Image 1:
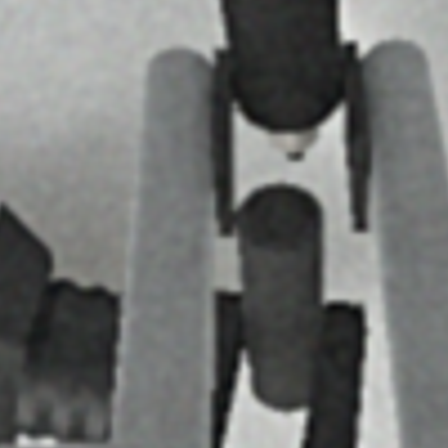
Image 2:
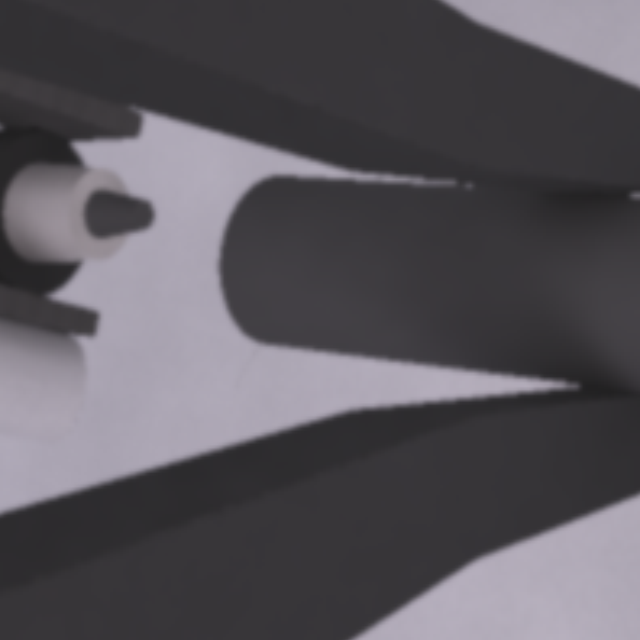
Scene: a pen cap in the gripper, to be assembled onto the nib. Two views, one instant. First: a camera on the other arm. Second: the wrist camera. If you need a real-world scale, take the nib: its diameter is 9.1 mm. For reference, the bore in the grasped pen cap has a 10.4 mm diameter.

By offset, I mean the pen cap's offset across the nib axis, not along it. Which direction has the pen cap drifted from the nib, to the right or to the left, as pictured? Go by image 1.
It has drifted to the left.

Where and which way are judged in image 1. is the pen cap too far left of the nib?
yes

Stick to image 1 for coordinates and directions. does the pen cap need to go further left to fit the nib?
no

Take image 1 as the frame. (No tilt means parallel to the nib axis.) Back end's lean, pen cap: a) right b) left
b

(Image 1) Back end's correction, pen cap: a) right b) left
a

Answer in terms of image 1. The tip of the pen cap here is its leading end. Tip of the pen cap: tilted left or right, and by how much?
Right by 3°

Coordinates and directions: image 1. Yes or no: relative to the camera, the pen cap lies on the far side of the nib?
Yes

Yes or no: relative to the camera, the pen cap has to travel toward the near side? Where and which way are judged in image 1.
Yes

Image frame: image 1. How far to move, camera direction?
1 mm toward the camera.
